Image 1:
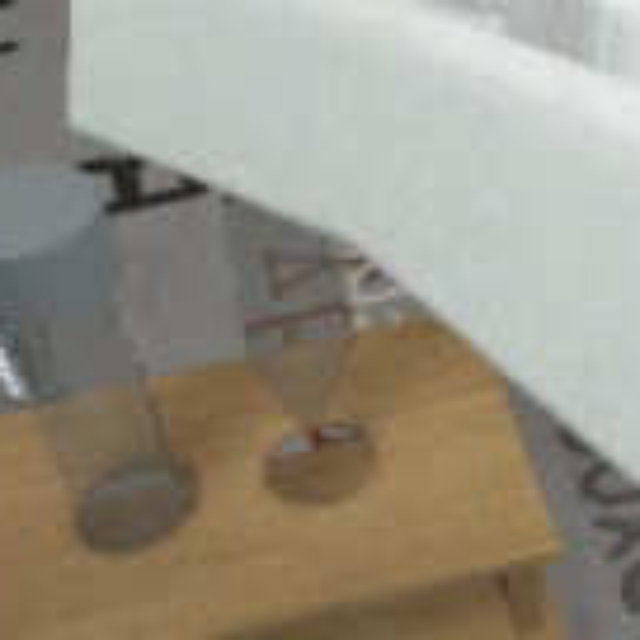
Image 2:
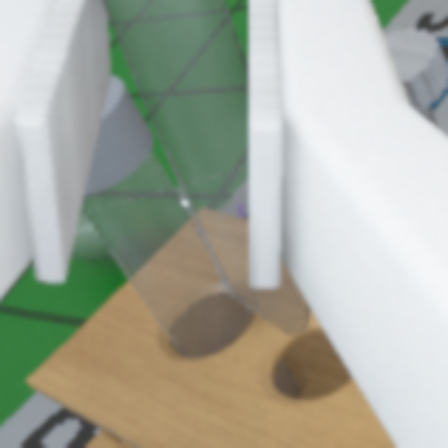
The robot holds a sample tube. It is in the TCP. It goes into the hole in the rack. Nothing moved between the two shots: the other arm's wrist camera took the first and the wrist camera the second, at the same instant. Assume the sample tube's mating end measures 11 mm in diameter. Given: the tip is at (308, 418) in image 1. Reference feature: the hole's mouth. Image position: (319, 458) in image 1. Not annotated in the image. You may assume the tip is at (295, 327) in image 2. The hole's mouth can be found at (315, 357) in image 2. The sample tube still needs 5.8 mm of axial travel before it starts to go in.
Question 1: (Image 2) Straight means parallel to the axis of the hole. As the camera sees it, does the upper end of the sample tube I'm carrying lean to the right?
Yes
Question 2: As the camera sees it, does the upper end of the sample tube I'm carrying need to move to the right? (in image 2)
No
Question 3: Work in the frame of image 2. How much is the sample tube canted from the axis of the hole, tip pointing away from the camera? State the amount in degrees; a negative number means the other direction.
+3
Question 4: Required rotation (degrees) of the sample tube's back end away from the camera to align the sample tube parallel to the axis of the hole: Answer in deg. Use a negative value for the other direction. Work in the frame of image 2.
+3
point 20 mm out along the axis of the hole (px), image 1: (282, 308)
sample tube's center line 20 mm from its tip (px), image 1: (287, 248)
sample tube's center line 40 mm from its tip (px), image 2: (182, 48)
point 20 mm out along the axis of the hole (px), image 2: (246, 244)
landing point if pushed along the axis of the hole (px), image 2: (314, 357)
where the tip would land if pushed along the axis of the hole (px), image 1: (318, 458)
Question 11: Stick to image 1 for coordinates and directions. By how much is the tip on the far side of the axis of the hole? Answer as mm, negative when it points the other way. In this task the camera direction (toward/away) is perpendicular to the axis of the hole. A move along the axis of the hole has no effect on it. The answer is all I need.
0
